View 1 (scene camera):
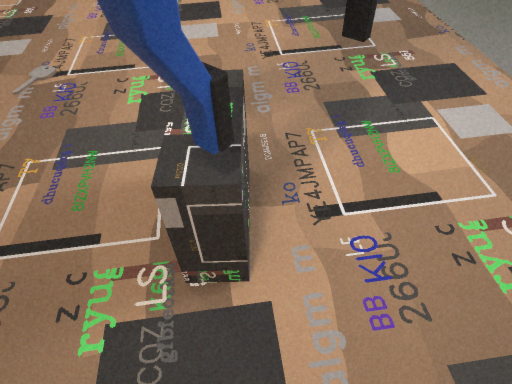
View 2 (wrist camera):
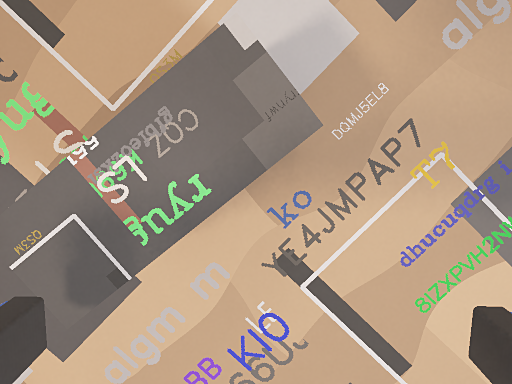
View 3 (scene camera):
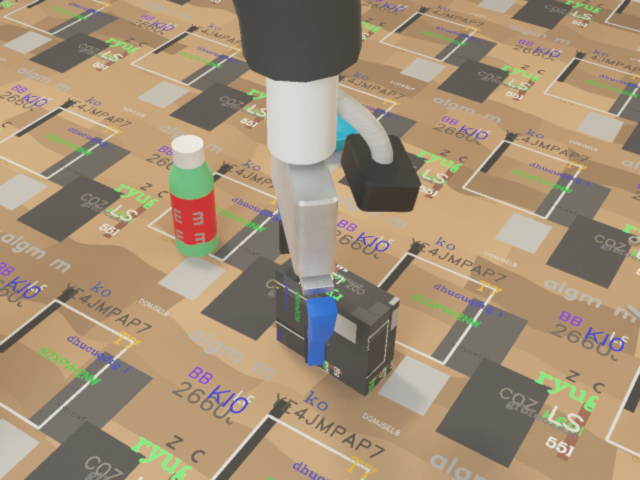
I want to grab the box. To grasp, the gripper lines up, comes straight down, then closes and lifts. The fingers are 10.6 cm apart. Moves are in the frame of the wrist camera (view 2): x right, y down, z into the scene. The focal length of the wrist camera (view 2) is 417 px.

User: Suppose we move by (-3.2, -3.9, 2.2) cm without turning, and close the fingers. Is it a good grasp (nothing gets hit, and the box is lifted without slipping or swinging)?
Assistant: Yes.

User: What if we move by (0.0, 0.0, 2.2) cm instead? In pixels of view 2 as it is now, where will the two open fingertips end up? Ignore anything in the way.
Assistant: (82, 300) and (432, 307)

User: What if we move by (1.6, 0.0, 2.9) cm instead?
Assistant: (142, 293) and (473, 300)
